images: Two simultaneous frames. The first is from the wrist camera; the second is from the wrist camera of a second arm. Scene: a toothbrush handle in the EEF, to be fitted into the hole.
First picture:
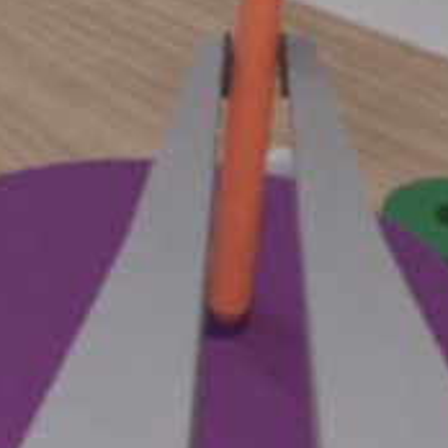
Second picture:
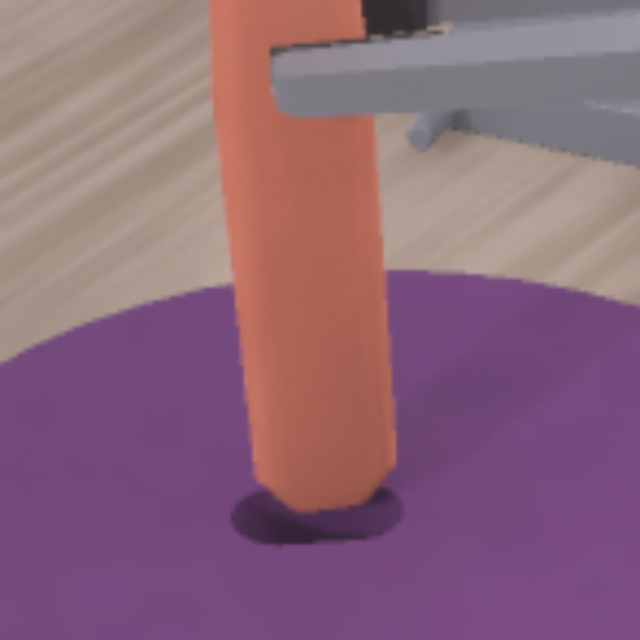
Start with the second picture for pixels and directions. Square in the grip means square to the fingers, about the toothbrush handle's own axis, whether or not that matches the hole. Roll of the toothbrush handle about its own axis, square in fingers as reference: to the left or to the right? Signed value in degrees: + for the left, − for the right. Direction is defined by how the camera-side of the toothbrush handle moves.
0
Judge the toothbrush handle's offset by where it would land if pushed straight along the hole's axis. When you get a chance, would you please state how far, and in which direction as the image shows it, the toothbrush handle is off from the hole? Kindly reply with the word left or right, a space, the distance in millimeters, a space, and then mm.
right 1.3 mm
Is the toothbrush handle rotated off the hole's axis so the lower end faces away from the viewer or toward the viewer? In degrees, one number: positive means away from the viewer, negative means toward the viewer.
-2
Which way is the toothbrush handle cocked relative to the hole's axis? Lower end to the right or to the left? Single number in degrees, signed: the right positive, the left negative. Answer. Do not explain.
+3
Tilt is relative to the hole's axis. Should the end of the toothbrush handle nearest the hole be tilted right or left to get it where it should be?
left
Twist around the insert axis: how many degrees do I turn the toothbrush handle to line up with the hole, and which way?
4°, clockwise
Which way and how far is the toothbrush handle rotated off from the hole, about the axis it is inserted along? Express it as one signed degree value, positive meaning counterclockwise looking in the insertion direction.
+4°
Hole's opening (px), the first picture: [221, 307]
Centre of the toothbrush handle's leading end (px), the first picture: [227, 307]
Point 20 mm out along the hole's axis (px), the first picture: [226, 214]
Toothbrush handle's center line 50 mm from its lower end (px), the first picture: [256, 44]
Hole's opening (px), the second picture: [317, 513]
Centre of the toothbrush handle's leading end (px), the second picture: [329, 497]
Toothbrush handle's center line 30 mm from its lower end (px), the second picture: [305, 236]
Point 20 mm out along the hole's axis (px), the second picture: [311, 348]
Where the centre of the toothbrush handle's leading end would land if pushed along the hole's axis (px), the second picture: [329, 506]
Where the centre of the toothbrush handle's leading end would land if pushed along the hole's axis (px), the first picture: [226, 312]
